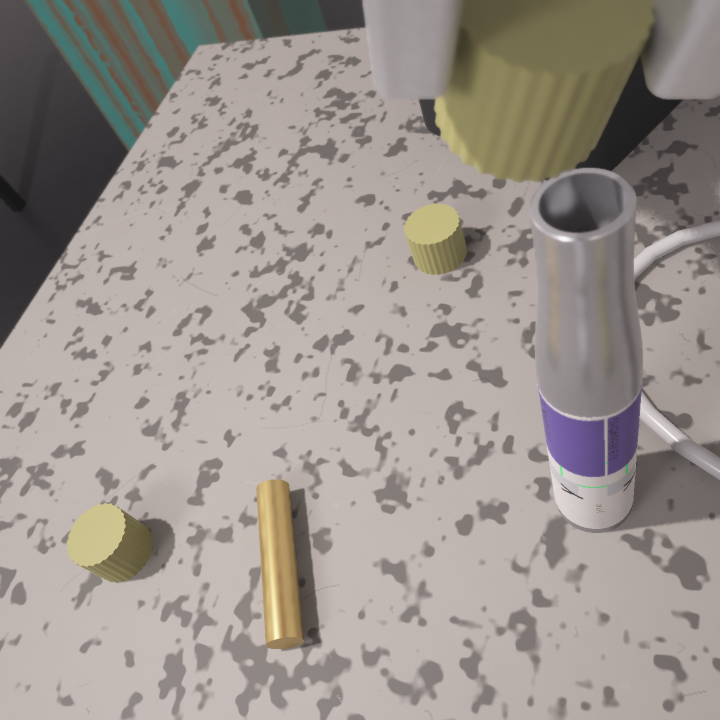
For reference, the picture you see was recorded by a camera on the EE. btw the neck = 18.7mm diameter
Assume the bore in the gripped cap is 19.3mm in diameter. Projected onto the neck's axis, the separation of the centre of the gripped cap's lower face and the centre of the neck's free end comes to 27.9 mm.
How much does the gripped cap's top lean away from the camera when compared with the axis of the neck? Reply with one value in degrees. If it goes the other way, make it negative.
-12
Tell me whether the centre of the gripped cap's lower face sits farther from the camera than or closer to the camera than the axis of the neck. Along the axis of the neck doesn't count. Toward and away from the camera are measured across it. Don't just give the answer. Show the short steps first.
Bottom at (517, 113), neck at (581, 202)
Gap along the axis ≈ 27.9 mm
Pushed straight on, it lands at (533, 243)
Its miss has a component of 34.7 px closer to the camera
Scale that way ≈ 4.0 px/mm
Offset = 34.7 / 4.0 = 8.7 mm
So: closer
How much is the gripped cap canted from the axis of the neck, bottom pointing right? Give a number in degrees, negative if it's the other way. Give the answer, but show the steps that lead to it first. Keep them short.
Bottom at (517, 113)
10 mm back along its center line: (533, 60)
If it were straight, that would be at (510, 52)
The difference has a component of 22.9 px right
At about 7.72 px/mm, that's 22.9 / 7.72 = 3.0 mm
Its top leans asin(3.0 / 10) = 17° that way, so its bottom points left
So: -17
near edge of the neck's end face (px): (585, 239)
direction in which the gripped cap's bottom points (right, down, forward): [0.00, 0.38, 0.93]
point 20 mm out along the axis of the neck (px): (577, 110)
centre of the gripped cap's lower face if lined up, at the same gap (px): (576, 66)
